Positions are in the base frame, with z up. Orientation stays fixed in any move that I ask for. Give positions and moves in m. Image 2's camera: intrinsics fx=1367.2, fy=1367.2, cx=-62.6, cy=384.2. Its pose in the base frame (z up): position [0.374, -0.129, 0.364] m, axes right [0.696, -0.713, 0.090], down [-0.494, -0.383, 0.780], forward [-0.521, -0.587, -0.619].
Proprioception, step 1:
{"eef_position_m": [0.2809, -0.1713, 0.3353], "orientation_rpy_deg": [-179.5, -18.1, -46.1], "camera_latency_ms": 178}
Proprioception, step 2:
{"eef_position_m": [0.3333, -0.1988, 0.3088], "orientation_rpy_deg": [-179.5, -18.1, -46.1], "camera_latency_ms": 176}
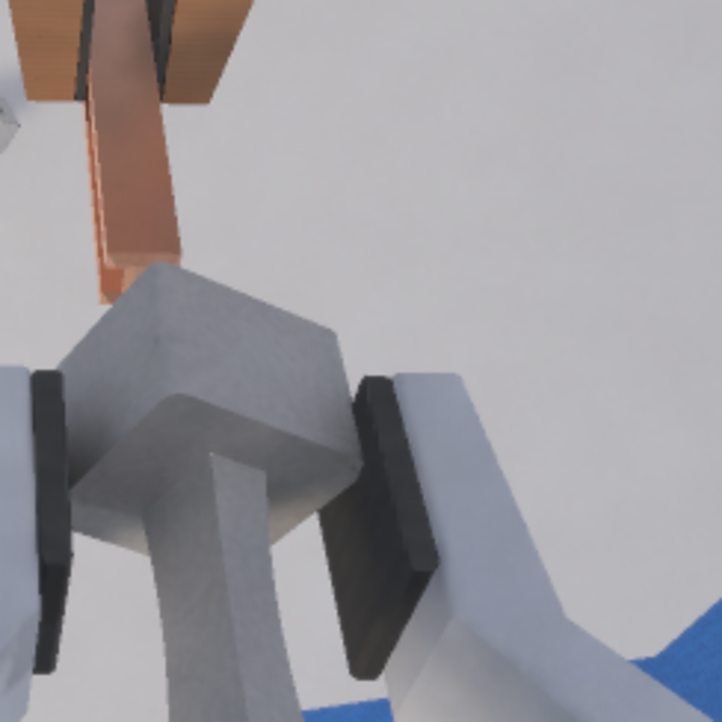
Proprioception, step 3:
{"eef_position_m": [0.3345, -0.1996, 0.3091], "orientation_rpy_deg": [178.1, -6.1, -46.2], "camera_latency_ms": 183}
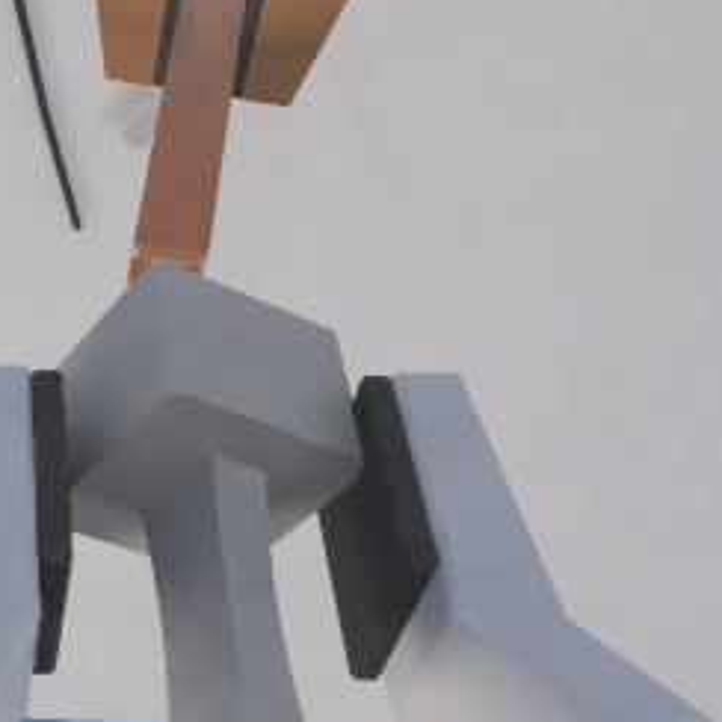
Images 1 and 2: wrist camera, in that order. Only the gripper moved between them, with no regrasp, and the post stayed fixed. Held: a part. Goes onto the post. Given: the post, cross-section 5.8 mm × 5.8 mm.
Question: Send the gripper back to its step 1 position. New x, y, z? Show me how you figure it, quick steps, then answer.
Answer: Now at [0.3345, -0.1996, 0.3091]
Move by [-0.0536, 0.0283, 0.0262]
x: 0.3345 - 0.0536 = 0.2809
y: -0.1996 + 0.0283 = -0.1713
z: 0.3091 + 0.0262 = 0.3353
So: [0.2809, -0.1713, 0.3353]
